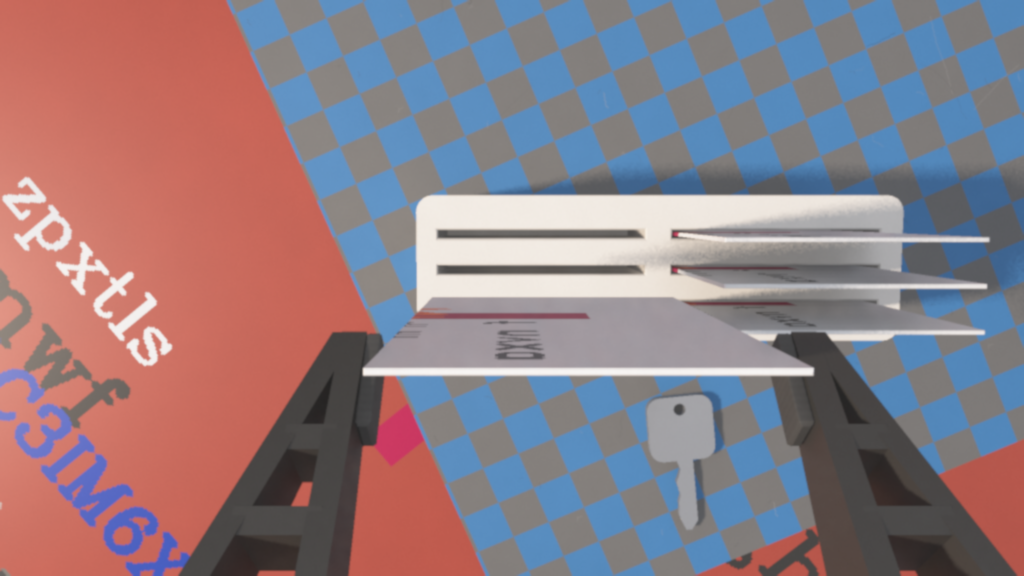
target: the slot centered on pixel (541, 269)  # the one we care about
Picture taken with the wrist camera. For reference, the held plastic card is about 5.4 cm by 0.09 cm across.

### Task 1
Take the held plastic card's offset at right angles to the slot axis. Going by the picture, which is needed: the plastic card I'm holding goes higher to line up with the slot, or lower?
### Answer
higher
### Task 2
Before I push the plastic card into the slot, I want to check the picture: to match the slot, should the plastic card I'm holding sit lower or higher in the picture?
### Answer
higher
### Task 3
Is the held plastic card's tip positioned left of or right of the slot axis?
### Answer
right
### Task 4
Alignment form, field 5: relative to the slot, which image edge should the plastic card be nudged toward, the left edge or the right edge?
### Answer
Left edge
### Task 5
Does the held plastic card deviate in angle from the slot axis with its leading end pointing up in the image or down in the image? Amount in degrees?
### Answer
0°
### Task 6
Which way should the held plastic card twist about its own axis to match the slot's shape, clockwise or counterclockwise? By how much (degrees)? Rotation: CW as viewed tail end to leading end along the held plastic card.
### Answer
0°
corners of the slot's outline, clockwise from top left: [437, 265], [645, 265], [644, 274], [437, 274]
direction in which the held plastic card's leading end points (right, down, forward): [0.00, -0.09, 1.00]
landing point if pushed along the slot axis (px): [545, 285]
